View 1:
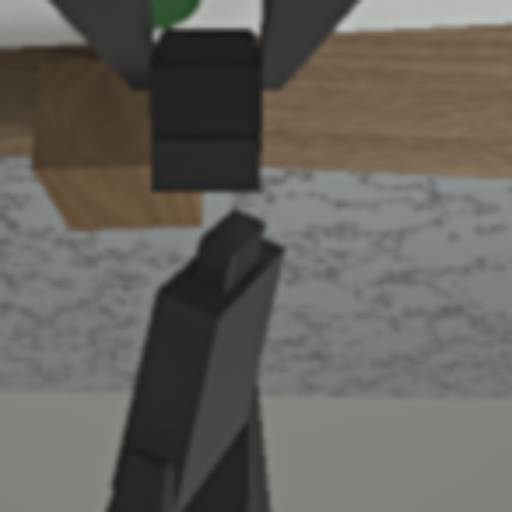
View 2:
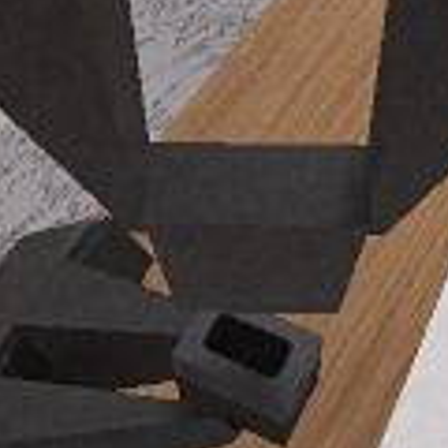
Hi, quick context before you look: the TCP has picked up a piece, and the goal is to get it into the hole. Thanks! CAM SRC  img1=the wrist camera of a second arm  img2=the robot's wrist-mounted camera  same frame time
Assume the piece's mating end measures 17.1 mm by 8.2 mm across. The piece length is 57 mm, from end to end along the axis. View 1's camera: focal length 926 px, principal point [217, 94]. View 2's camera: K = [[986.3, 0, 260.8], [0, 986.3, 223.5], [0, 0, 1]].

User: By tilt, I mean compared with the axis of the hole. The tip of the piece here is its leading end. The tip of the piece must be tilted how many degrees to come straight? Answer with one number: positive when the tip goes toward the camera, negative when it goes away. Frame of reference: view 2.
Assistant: +12.5°
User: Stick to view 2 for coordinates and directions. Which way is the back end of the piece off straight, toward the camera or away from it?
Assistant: Toward the camera, by 12.5°.
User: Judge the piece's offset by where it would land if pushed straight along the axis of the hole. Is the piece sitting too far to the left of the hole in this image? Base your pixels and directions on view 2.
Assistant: No
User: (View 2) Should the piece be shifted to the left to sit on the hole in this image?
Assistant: Yes
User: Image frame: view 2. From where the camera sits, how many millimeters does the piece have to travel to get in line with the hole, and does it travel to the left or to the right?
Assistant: 2.6 mm, to the left
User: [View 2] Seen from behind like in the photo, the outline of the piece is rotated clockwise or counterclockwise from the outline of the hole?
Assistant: counterclockwise
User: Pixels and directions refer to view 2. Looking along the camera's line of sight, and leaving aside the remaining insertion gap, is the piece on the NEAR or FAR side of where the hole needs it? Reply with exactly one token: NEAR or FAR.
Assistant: FAR
